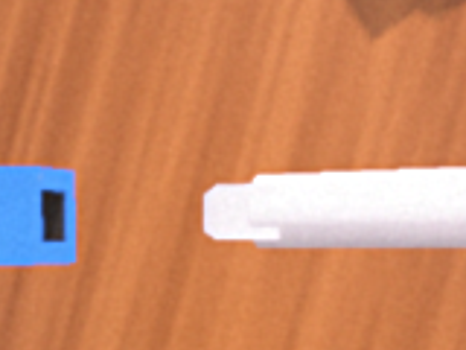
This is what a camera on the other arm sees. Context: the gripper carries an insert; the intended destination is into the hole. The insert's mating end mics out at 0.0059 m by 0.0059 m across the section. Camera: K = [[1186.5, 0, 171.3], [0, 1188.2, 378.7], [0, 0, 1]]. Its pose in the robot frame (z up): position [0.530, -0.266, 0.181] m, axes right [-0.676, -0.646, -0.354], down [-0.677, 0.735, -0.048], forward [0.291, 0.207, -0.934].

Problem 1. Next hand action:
It's lined up and straight, so push it straight in.
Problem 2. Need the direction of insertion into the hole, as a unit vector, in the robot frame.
[0.76, 0.65, -0.02]
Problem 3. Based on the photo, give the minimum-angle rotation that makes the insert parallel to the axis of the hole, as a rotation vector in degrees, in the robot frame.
[0, 0, 0]
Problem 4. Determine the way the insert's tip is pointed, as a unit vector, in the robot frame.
[0.76, 0.65, -0.03]
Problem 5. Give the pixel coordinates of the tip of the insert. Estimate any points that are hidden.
(210, 213)
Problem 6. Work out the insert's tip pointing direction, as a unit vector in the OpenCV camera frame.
[-0.92, -0.04, 0.39]
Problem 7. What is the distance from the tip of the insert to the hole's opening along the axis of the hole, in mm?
19.9 mm
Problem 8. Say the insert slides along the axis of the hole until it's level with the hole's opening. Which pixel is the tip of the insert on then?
(53, 216)
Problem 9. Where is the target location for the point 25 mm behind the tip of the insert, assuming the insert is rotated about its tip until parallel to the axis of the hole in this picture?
(435, 209)
